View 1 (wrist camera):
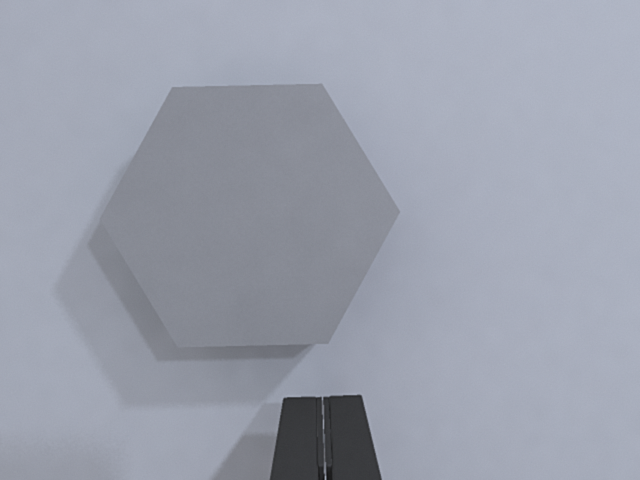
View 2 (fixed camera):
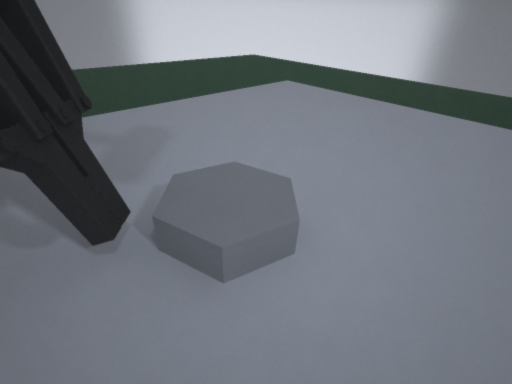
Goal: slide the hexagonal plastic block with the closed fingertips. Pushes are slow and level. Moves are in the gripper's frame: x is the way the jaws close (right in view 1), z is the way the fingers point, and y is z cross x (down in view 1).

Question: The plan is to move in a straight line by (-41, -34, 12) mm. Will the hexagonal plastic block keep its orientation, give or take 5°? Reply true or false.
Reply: false
